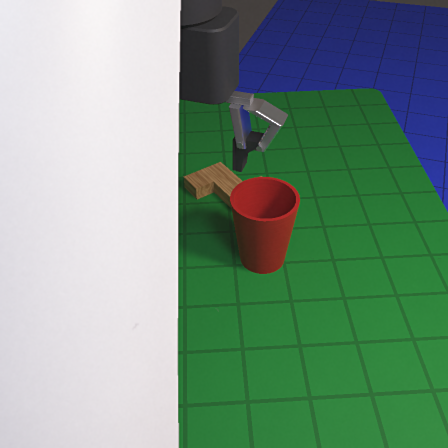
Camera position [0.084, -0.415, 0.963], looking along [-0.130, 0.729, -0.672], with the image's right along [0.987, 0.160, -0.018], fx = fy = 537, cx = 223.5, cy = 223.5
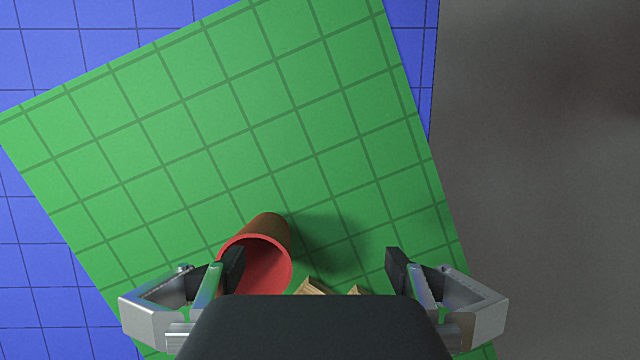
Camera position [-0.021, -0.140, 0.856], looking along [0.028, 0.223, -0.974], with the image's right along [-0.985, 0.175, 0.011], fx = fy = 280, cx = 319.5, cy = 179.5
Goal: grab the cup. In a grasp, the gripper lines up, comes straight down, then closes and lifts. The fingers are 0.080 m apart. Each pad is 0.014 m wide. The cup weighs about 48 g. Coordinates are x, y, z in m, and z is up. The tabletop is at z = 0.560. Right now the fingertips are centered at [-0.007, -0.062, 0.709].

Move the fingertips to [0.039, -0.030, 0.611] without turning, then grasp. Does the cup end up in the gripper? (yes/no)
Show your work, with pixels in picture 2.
Open fingertips: [232, 244] and [317, 245]
Their height above the table: 0.051 m
Way in: a finger hits the cup at [219, 253].
Answer: no
